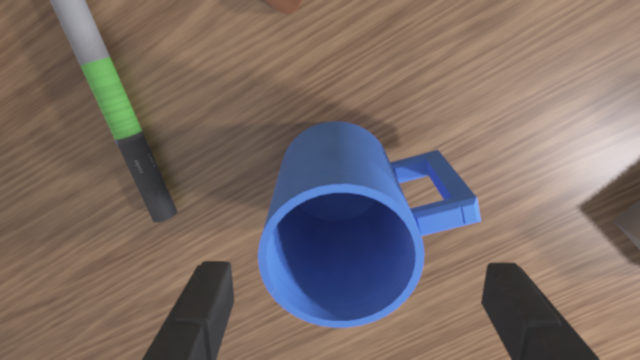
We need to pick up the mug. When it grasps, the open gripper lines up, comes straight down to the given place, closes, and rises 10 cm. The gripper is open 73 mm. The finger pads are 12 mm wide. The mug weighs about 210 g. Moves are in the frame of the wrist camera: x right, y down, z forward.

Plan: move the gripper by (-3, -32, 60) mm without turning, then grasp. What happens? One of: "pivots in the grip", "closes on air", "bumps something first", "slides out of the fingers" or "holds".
slides out of the fingers

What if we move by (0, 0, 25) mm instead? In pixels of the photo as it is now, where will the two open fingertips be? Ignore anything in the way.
(247, 265) and (456, 266)

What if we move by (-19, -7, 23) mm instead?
(191, 245) and (403, 246)
